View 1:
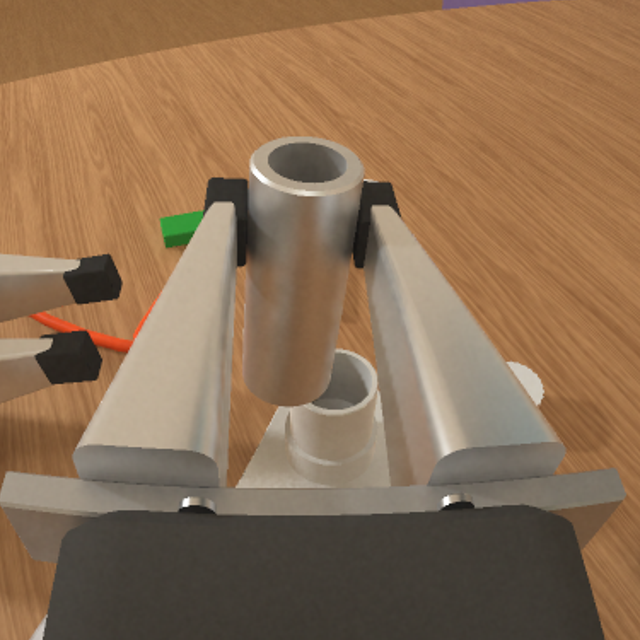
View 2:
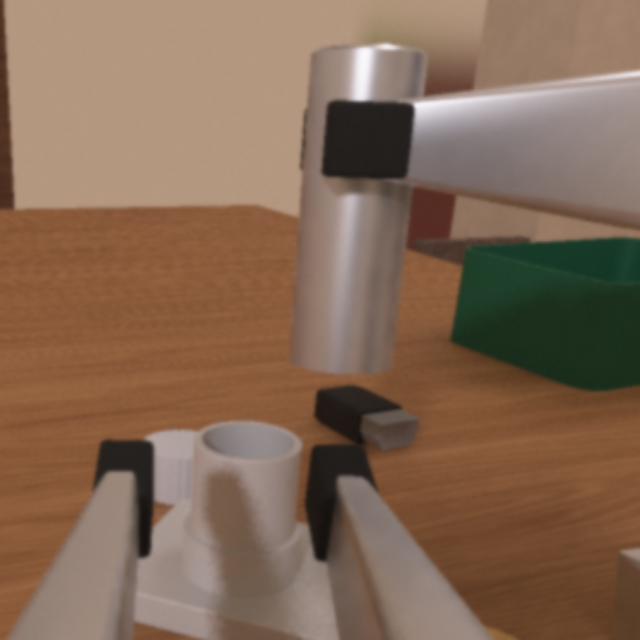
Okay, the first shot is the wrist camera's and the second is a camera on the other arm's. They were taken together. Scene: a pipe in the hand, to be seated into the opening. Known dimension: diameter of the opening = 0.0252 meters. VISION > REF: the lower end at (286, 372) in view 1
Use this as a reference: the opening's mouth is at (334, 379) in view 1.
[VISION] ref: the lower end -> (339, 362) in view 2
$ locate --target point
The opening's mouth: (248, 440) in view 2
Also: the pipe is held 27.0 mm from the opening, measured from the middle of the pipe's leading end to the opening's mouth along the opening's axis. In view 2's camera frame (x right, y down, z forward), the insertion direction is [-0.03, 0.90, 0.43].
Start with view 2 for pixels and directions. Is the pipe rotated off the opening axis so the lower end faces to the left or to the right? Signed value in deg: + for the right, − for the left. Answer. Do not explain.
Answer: 0.7
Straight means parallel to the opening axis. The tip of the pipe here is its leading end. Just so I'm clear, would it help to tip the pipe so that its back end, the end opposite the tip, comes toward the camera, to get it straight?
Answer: Yes
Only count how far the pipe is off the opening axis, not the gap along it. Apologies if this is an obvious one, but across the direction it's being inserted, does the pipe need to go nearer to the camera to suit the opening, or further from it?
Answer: further
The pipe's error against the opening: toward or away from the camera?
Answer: Toward
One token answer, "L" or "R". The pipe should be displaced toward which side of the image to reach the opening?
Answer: L
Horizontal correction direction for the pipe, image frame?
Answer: left
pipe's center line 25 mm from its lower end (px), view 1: (293, 307)
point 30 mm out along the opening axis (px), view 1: (337, 314)
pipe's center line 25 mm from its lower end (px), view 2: (349, 255)
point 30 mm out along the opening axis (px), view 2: (255, 331)
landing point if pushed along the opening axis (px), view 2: (328, 465)
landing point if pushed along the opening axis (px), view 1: (287, 428)
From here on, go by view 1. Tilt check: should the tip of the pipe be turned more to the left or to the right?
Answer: right
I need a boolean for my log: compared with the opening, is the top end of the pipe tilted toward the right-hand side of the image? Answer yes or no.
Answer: yes
